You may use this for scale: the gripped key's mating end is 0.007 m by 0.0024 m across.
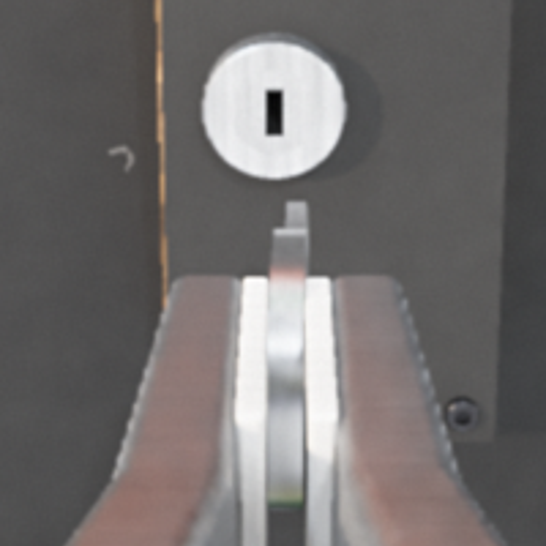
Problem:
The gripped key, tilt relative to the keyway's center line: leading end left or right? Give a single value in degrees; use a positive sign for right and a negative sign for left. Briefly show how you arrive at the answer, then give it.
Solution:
Leading end at (297, 216)
30 mm back along its center line: (289, 345)
If it were straight, that would be at (299, 339)
The difference has a component of 9.8 px left
At about 9.36 px/mm, that's 9.8 / 9.36 = 1.0 mm
Its rear end leans asin(1.0 / 30) = 2° that way, so its leading end points right
Answer: 2
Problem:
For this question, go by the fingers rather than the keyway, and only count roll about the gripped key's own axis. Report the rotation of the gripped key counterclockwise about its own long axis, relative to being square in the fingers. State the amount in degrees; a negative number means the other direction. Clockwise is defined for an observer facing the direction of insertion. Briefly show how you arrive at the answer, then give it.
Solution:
Across its leading end, its midline runs from (288, 216) to (306, 216)
Square in the fingers, that would run from (288, 216) to (306, 216)
So it's rolled about 0°
Answer: 0
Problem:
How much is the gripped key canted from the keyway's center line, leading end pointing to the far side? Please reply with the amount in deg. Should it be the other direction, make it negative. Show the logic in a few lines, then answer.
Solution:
Leading end at (297, 216)
30 mm back along its center line: (289, 345)
If it were straight, that would be at (299, 339)
The difference has a component of 6.3 px to the far side
At about 8.5 px/mm, that's 6.3 / 8.5 = 0.7 mm
Its rear end leans asin(0.7 / 30) = 1° that way, so its leading end points to the near side
Answer: -1
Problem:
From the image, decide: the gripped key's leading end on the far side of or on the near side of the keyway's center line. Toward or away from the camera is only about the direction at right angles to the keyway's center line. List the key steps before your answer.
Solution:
Leading end at (297, 216), keyway at (274, 112)
Gap along the axis ≈ 22.0 mm
Pushed straight in, it lands at (296, 151)
Its miss has a component of 38.3 px to the far side
Scale that way ≈ 6.38 px/mm
Offset = 38.3 / 6.38 = 6.0 mm
Answer: Far side
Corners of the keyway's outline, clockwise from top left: (264, 89), (283, 89), (283, 136), (264, 136)
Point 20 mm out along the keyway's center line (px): (272, 167)
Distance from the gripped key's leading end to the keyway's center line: 6.8 mm
